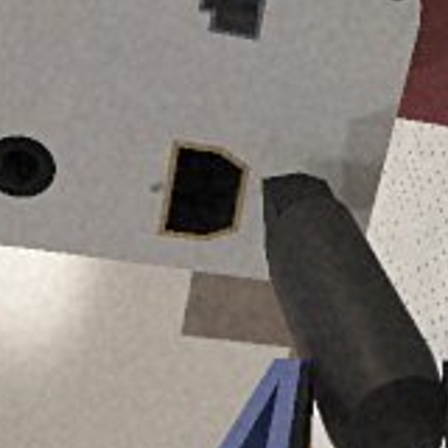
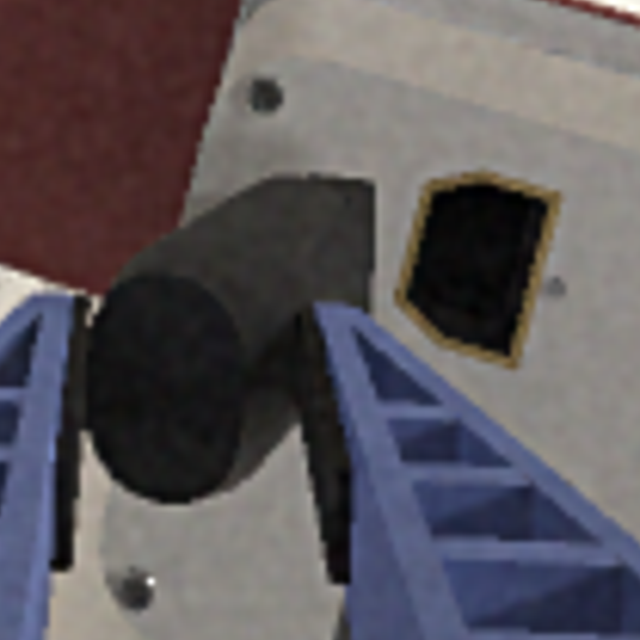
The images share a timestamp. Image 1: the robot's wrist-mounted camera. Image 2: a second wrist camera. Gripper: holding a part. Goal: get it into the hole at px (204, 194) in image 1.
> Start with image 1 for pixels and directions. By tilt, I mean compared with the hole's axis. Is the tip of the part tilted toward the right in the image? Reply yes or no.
no

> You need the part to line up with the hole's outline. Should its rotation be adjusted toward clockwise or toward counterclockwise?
It should be adjusted toward clockwise.

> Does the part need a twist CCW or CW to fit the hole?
It needs a 13° twist CW.

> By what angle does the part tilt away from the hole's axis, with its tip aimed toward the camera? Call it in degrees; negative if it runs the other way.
+3

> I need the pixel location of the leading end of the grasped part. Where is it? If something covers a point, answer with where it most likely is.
(294, 212)

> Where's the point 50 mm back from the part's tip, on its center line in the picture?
(395, 427)

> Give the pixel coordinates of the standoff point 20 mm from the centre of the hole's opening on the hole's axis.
(194, 253)

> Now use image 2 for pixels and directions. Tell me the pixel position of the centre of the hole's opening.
(474, 262)

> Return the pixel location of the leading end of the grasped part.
(321, 255)

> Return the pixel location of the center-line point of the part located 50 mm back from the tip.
(166, 384)

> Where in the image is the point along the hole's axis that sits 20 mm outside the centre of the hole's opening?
(488, 325)

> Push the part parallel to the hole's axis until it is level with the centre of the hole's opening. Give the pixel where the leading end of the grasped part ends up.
(322, 237)

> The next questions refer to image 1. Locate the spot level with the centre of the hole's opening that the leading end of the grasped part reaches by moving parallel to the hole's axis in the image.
(294, 195)

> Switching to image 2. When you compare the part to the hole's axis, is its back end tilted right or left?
left

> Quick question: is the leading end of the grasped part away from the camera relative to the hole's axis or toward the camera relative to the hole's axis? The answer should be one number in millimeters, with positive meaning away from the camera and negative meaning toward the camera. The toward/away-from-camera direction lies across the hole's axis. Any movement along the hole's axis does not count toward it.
-3.2

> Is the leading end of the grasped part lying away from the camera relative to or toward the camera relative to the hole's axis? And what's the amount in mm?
toward, 3.2 mm
